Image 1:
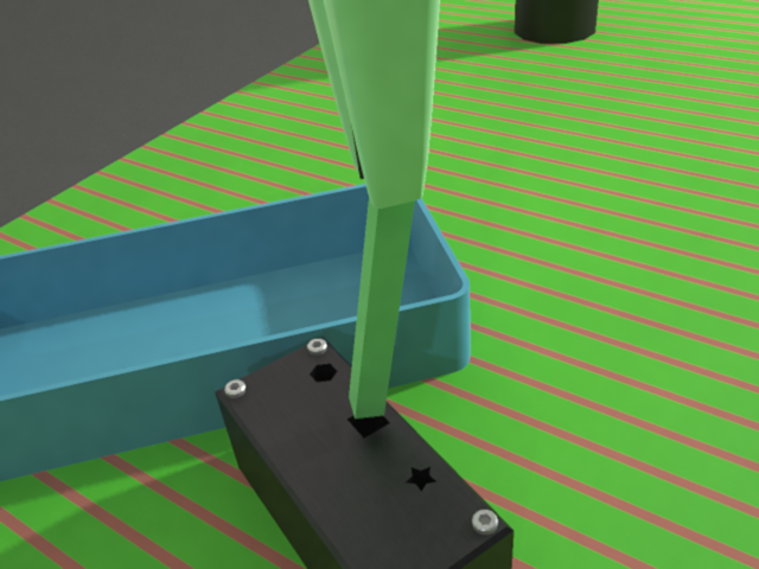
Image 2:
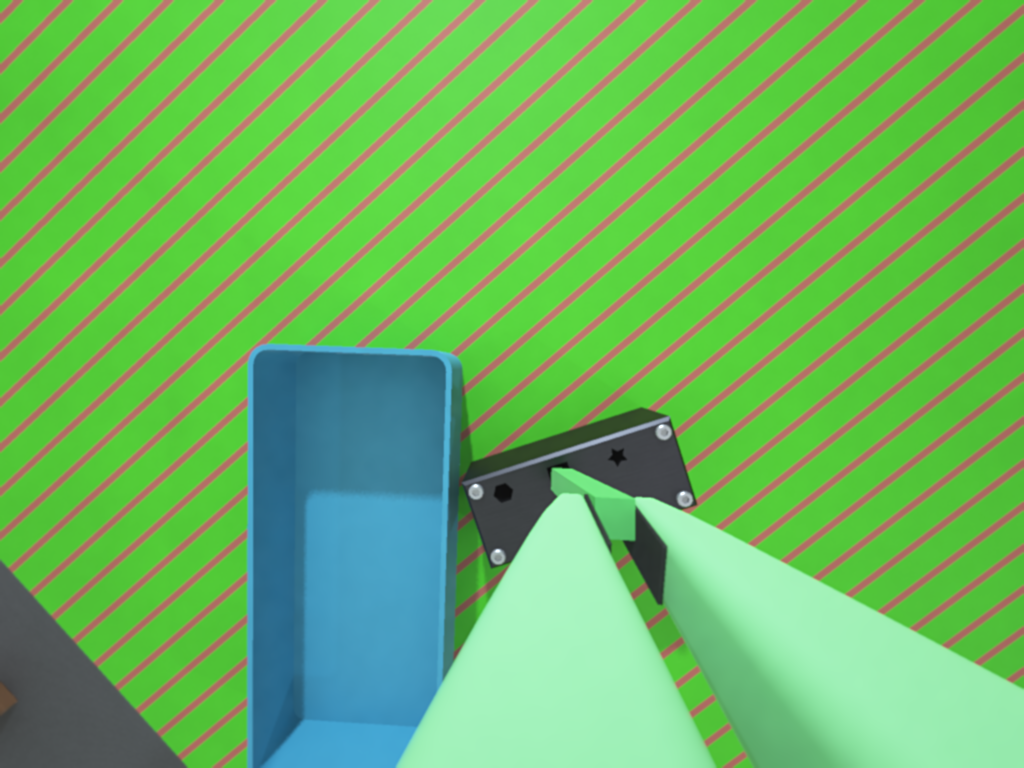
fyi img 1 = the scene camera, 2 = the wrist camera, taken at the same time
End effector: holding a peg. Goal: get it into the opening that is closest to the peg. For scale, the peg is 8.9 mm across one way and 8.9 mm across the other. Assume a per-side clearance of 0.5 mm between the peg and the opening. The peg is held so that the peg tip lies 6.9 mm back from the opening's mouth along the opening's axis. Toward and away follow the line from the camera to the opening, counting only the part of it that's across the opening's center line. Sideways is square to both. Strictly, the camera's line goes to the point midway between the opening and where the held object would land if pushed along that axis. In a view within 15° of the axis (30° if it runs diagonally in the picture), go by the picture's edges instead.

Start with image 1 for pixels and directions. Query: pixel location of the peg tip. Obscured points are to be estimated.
(366, 406)

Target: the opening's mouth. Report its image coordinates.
(368, 421)

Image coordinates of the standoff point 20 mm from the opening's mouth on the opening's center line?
(362, 375)

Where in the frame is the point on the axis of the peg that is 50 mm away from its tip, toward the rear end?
(382, 272)

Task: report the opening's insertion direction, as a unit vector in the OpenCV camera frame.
[0.08, 0.78, 0.62]

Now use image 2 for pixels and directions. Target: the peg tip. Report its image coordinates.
(561, 479)

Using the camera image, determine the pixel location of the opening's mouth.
(560, 474)

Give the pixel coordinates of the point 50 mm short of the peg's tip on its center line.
(583, 495)

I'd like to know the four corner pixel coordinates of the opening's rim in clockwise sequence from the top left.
(546, 467), (567, 461), (573, 481), (553, 488)

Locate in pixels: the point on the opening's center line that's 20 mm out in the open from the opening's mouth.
(565, 488)

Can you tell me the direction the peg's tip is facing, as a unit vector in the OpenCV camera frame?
[0.01, 0.12, 0.99]

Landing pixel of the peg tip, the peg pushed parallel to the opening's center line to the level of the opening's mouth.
(560, 474)

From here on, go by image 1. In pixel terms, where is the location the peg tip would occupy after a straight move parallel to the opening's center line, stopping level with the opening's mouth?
(368, 421)

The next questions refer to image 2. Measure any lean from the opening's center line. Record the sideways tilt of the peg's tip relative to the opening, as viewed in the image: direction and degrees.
Left, 5.0°

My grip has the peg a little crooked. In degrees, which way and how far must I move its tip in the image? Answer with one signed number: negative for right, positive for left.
-5.0°

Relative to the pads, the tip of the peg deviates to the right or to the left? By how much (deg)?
Left, 1.0°

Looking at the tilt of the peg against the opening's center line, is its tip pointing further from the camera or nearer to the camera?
Further

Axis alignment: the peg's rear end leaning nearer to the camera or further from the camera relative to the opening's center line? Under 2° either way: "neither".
Nearer

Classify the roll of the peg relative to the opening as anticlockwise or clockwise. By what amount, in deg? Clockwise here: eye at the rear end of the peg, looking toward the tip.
Clockwise, 20.9°

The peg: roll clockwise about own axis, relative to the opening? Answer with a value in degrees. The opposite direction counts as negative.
20.9
